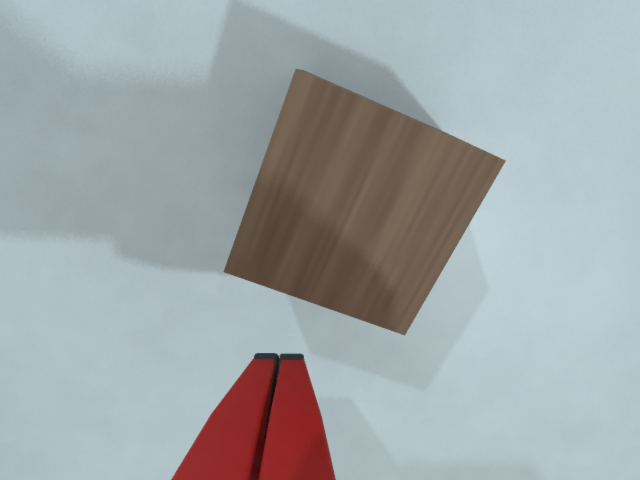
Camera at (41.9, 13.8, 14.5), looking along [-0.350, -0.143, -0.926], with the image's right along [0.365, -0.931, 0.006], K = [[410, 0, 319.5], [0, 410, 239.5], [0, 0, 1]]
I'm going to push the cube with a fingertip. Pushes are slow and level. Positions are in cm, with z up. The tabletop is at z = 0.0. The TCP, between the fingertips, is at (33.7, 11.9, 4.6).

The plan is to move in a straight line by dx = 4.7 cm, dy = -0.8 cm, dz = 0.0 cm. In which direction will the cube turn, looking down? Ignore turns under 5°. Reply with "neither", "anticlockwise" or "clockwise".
anticlockwise

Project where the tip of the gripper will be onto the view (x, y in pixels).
(366, 246)

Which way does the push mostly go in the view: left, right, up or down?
up
